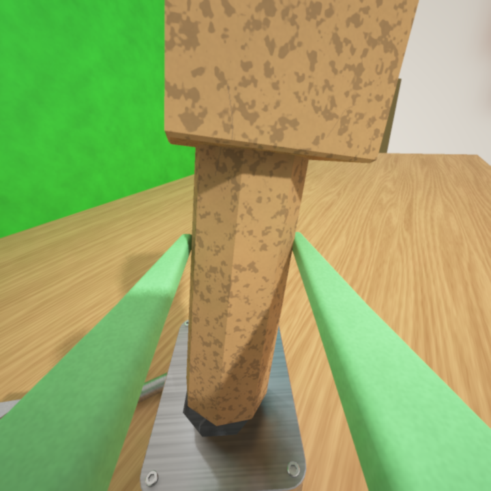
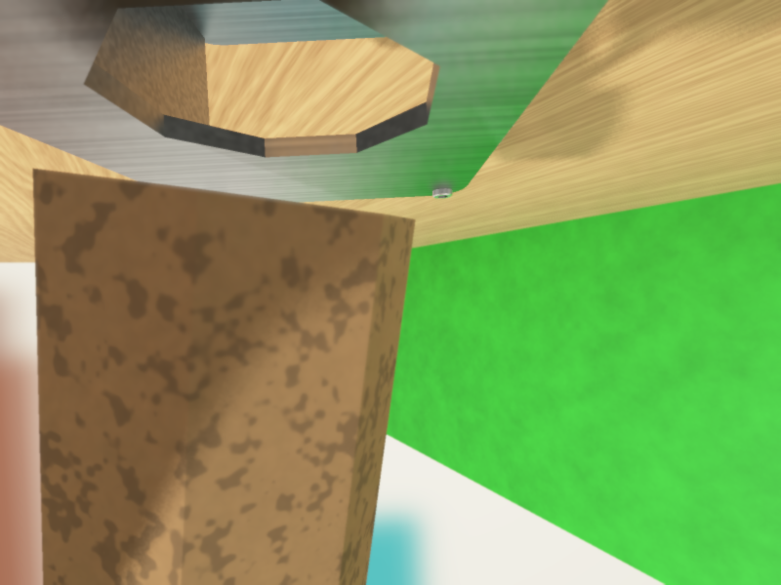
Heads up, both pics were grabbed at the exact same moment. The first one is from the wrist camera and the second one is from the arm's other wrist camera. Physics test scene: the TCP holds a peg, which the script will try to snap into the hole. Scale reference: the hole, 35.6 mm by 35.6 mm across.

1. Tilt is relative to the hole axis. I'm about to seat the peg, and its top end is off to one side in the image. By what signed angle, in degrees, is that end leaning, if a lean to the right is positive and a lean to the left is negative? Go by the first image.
12°

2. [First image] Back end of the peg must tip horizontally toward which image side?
Left

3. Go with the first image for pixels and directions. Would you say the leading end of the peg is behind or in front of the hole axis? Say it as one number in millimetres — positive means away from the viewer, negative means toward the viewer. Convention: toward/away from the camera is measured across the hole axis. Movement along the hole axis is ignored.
-3.2

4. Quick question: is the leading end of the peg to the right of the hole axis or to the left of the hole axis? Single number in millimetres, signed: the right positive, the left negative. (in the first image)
2.6

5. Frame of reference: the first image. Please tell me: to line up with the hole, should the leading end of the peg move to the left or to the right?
Left

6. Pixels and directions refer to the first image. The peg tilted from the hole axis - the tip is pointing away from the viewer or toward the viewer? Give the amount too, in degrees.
Toward, 7 deg
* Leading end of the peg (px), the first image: [225, 385]
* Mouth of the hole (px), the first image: [221, 394]
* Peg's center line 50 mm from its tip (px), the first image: [236, 289]
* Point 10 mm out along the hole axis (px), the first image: [219, 381]
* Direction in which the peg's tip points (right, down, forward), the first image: [-0.11, 0.94, 0.32]
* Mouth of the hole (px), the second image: [281, 107]
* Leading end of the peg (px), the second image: [251, 198]
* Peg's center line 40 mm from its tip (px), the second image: [230, 514]
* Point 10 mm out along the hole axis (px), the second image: [285, 192]
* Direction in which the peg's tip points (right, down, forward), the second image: [0.13, -0.98, -0.17]
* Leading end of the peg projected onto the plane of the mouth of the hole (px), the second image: [245, 98]
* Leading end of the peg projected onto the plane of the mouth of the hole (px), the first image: [228, 399]

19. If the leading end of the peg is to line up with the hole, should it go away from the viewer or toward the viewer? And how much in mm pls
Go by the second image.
Away, 1.6 mm

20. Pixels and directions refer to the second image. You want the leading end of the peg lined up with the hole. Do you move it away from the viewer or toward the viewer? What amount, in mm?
Away, 1.6 mm
